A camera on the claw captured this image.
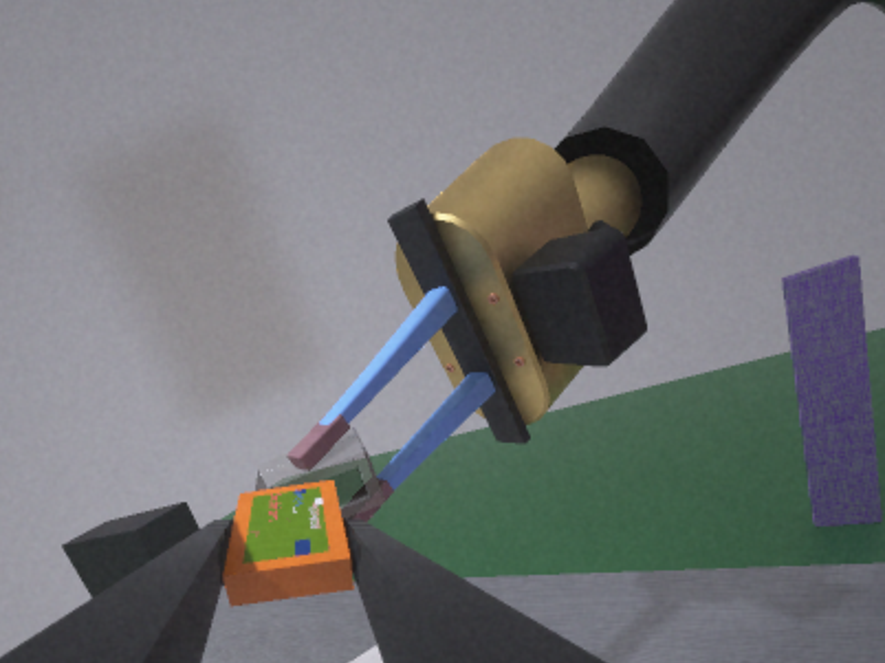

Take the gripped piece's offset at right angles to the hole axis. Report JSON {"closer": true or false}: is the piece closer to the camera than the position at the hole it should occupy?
{"closer": true}
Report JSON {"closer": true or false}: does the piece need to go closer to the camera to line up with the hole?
{"closer": false}
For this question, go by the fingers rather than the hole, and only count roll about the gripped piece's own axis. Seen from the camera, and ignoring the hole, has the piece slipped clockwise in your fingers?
No
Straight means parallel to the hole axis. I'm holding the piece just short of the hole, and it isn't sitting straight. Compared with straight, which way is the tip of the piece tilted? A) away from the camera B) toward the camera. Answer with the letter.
B
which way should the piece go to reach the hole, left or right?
right
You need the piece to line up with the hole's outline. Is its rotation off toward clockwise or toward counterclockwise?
It's off toward clockwise.
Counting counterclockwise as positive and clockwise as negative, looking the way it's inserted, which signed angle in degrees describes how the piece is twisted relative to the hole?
-14°
